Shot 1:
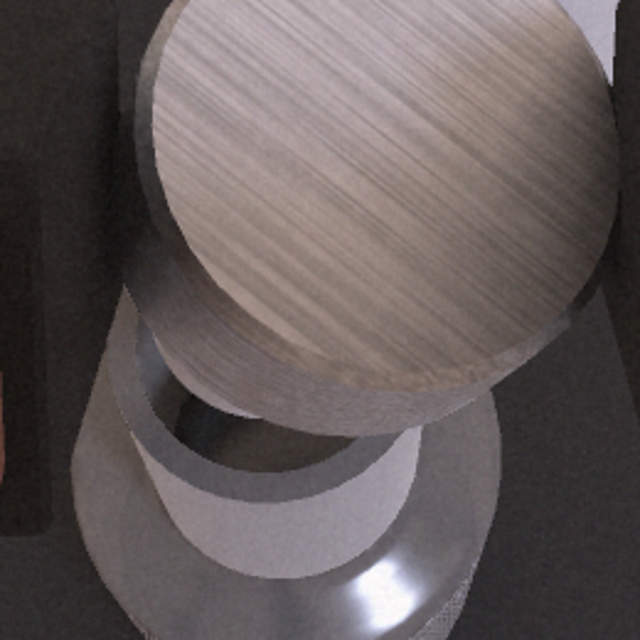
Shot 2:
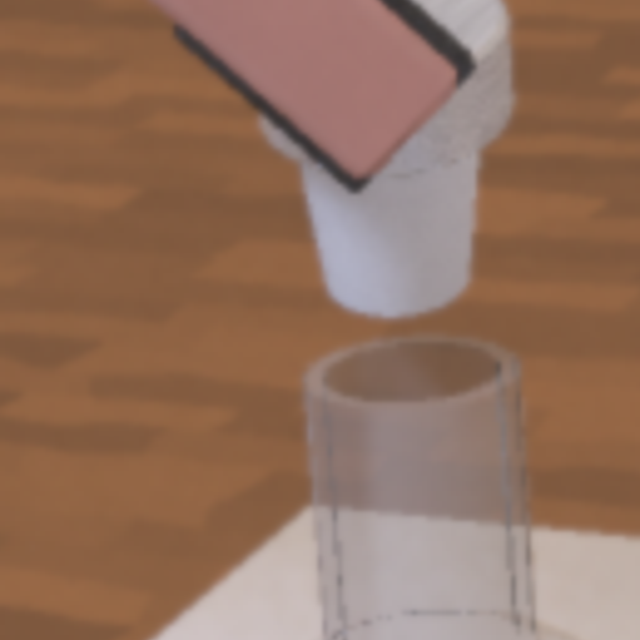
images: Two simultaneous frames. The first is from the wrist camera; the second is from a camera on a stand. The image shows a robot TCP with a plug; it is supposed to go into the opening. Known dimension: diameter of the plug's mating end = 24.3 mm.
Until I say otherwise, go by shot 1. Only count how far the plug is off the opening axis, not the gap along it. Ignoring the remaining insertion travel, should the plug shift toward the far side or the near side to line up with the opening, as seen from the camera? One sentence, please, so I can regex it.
It should shift toward the far side.
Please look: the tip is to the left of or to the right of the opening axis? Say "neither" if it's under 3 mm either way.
neither
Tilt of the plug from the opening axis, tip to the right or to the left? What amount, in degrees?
14 degrees left
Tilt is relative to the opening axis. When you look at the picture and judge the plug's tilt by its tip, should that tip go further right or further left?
The tip should go further right.
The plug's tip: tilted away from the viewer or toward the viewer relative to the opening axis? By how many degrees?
3 degrees away
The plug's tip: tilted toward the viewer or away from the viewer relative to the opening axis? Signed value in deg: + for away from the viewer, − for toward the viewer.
+3
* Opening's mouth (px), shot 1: x=270, y=337
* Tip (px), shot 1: x=262, y=303
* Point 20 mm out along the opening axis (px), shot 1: x=260, y=268
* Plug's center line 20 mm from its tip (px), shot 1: x=318, y=229
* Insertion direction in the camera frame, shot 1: [-0.02, 0.46, 0.89]
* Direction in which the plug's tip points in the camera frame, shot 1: [-0.28, 0.43, 0.86]
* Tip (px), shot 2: x=397, y=276
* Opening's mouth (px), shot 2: x=411, y=371
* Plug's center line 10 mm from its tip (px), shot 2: x=393, y=214
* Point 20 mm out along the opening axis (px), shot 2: x=401, y=233
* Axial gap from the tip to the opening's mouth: 13.8 mm
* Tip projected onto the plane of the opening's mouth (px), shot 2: x=404, y=372
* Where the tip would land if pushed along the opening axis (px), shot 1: x=269, y=348
